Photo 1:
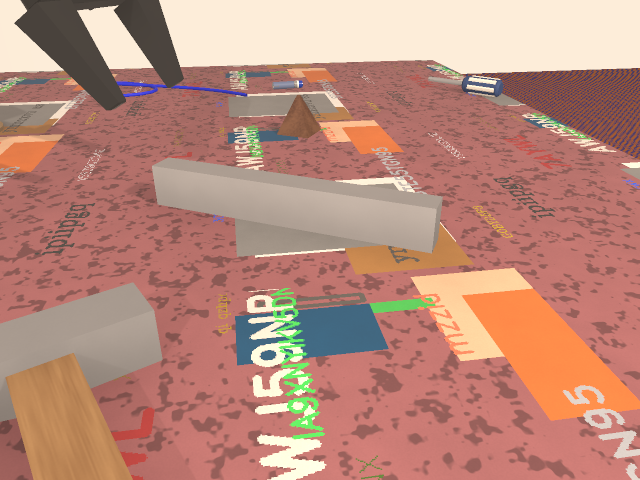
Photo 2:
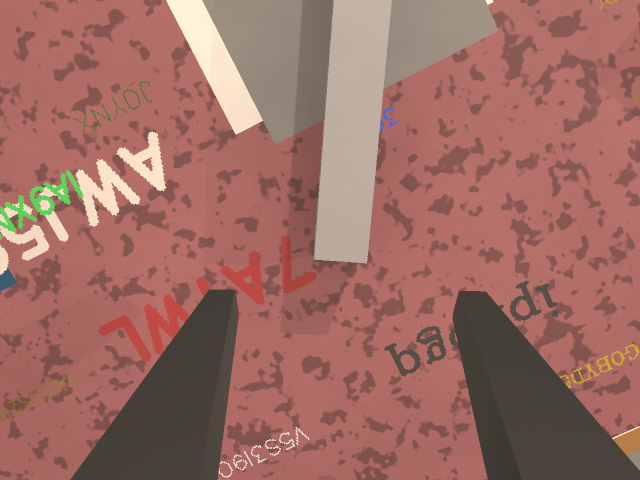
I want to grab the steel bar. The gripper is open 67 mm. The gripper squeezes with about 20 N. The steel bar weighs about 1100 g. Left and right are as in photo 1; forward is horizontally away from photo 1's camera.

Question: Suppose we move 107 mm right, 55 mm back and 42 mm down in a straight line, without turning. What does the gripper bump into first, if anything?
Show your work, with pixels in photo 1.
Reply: Path of the gripper's tip: (149, 94) to (295, 175)
Height above the table: 82 mm to 41 mm
Nothing is in the way.
Answer: Nothing
